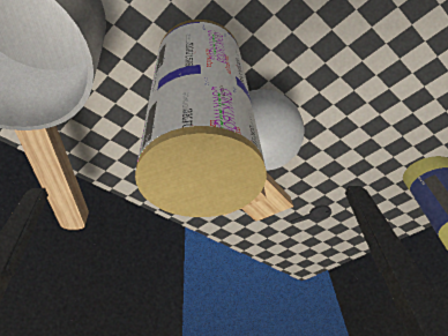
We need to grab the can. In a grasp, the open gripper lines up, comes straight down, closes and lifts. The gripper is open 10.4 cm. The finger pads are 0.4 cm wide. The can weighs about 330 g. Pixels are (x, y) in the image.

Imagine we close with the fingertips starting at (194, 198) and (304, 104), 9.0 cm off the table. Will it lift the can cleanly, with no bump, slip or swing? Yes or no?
No
